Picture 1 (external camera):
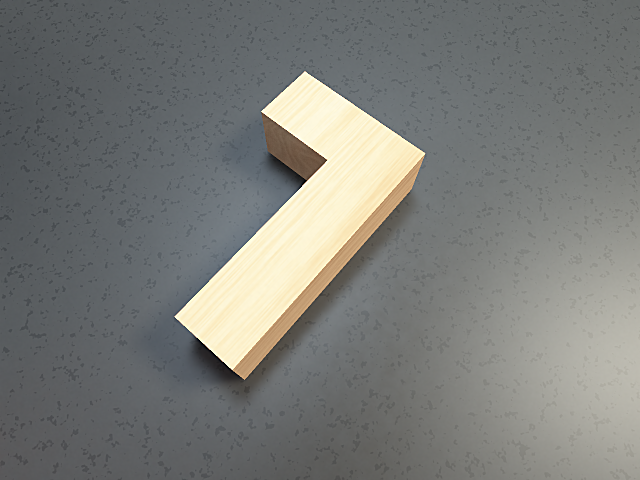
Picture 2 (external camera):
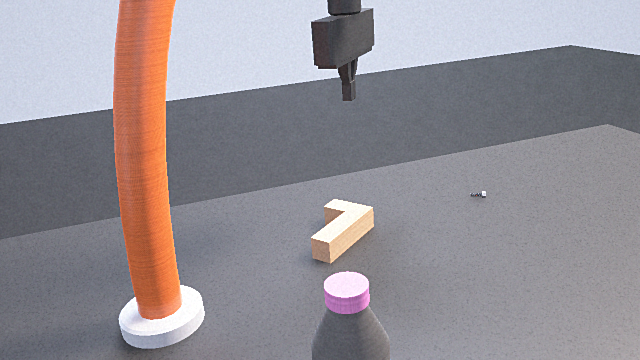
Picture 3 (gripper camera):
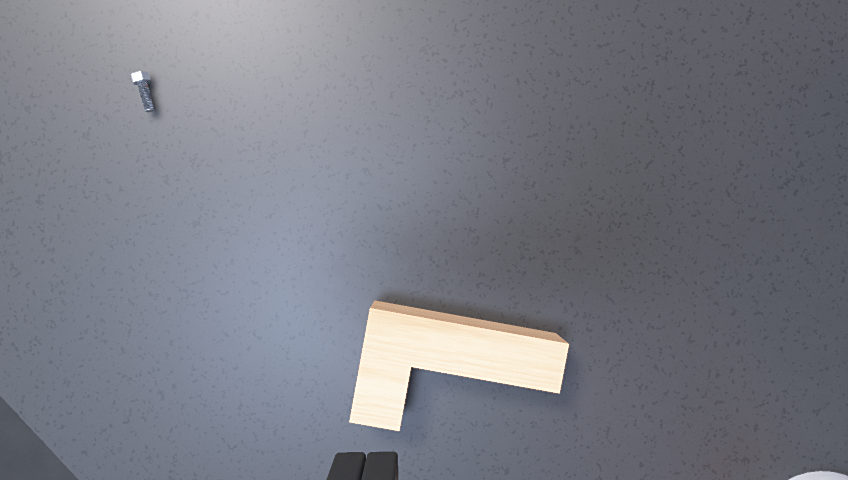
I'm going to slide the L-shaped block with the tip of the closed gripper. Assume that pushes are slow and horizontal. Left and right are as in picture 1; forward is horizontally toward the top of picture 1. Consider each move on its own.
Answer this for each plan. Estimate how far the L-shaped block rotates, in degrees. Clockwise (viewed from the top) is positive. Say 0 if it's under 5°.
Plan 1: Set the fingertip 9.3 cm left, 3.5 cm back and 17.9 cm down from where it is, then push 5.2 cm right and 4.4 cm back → -24
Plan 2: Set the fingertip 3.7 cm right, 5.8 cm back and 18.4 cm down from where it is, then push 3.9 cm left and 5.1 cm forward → -18
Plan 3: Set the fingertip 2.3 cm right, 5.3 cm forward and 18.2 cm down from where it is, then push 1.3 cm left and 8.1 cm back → 24
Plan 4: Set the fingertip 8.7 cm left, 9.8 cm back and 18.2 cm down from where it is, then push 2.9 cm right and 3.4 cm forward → 0
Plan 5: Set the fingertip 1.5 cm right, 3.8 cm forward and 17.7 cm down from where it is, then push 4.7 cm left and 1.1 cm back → -23
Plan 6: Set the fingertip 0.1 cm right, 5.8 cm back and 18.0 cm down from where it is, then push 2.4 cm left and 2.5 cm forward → 7
